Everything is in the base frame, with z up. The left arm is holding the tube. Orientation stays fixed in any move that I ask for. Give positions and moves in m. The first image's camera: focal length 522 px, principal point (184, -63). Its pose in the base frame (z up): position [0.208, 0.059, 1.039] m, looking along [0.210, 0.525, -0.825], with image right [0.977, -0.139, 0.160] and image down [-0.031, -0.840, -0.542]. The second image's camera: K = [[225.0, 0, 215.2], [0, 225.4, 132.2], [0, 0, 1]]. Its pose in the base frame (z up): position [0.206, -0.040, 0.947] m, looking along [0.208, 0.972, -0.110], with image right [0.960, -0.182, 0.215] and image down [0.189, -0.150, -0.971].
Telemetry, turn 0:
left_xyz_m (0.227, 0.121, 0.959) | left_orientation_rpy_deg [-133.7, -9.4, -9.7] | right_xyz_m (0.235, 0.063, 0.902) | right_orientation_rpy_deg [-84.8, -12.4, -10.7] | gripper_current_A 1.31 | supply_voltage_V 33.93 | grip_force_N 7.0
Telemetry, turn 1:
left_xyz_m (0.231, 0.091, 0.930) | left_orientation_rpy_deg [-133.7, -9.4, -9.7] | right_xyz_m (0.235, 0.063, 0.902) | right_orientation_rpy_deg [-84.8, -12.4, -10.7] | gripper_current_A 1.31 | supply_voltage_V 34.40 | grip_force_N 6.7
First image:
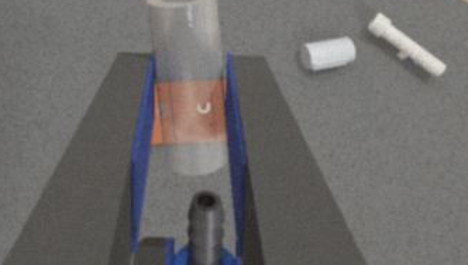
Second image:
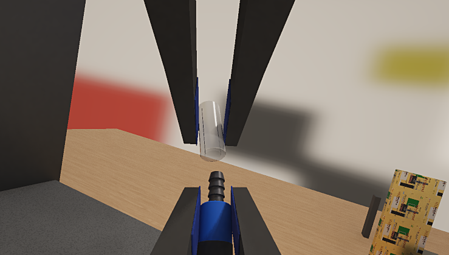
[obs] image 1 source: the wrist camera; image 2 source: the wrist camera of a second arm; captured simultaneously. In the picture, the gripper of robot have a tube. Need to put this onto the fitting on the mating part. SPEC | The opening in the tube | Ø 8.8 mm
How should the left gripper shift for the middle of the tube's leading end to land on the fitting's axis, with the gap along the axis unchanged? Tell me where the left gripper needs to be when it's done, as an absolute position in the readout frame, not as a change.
(0.233, 0.091, 0.930)
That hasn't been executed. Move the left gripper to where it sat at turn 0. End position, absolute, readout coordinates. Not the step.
(0.227, 0.121, 0.959)
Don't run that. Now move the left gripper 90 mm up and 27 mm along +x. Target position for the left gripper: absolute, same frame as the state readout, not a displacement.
(0.258, 0.091, 1.020)
